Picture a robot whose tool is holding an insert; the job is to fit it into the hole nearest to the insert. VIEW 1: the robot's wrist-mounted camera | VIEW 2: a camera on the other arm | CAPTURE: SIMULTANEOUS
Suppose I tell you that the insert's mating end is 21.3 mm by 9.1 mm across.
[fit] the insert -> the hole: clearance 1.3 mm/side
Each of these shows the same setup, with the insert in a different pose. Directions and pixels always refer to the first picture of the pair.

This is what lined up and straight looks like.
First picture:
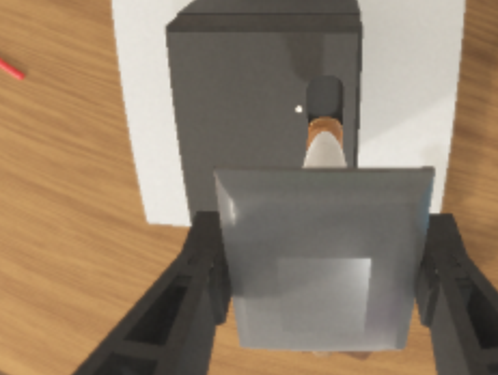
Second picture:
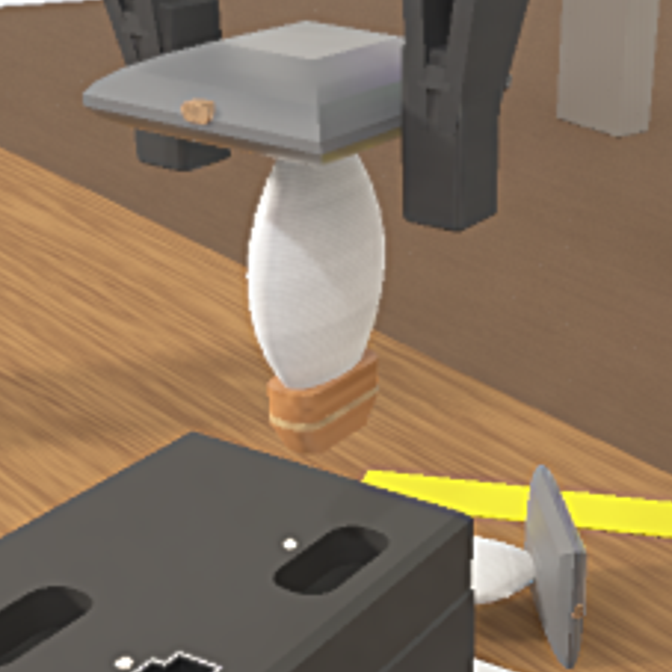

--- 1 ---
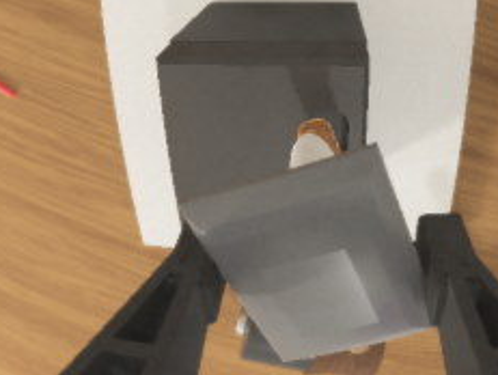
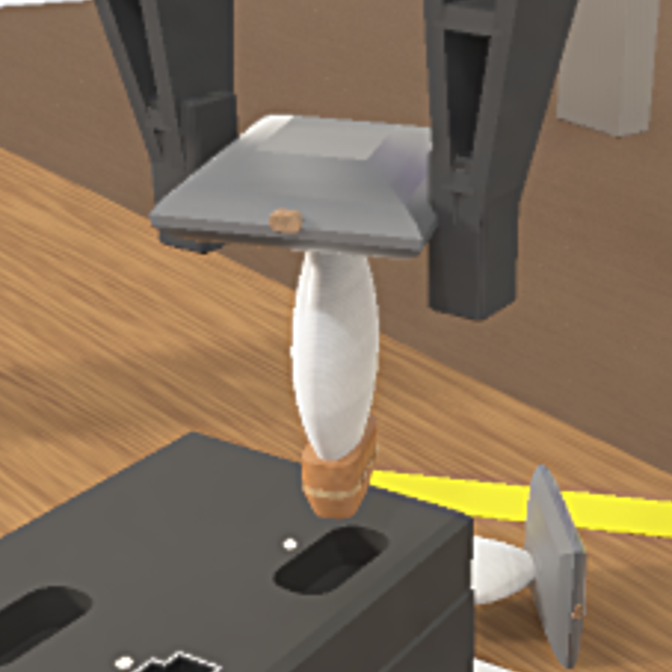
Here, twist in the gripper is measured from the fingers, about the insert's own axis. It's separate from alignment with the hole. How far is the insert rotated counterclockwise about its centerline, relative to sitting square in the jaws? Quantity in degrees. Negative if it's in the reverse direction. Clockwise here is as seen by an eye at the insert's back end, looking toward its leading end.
+21

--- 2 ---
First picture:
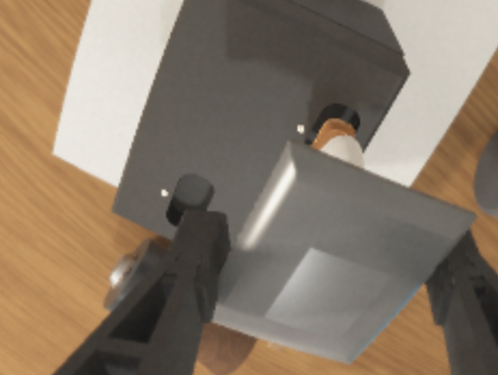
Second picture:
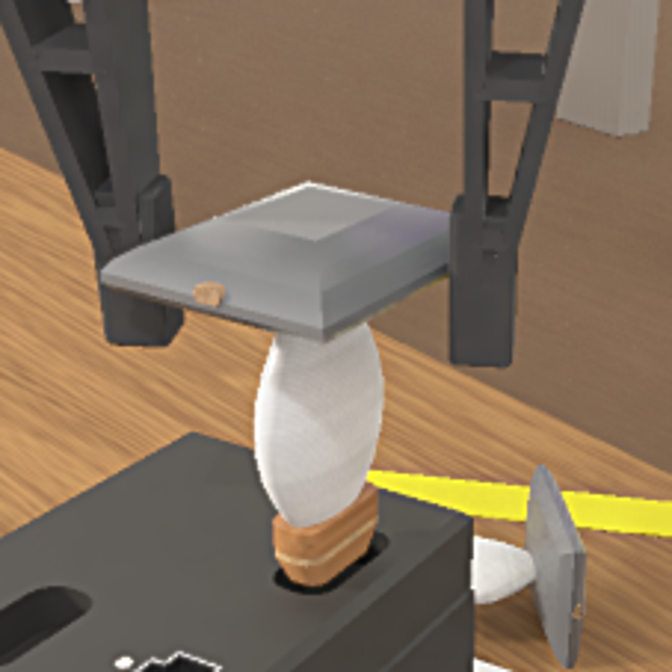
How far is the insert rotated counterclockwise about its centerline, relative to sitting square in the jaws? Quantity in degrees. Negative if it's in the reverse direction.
-26
